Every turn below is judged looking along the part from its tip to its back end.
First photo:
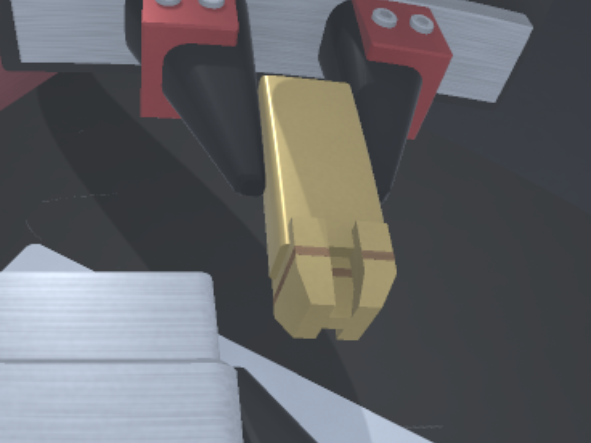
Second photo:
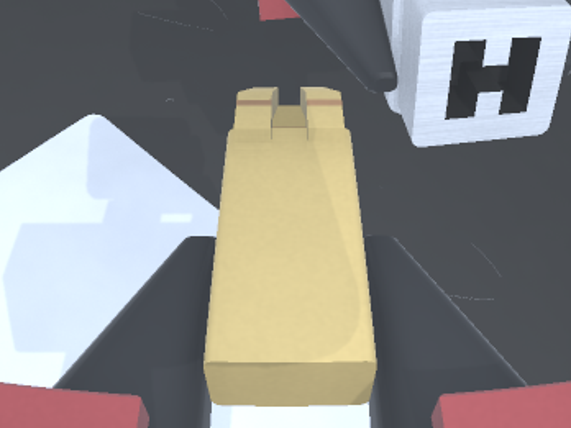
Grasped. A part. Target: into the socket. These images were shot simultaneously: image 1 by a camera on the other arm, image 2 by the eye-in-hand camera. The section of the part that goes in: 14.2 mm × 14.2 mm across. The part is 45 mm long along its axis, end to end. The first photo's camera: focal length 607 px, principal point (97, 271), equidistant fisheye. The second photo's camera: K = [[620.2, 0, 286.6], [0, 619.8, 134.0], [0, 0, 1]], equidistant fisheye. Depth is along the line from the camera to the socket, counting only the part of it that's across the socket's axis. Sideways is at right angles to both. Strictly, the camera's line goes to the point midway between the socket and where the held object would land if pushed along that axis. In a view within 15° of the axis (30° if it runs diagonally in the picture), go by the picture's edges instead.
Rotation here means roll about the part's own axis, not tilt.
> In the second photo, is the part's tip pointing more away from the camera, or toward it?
away
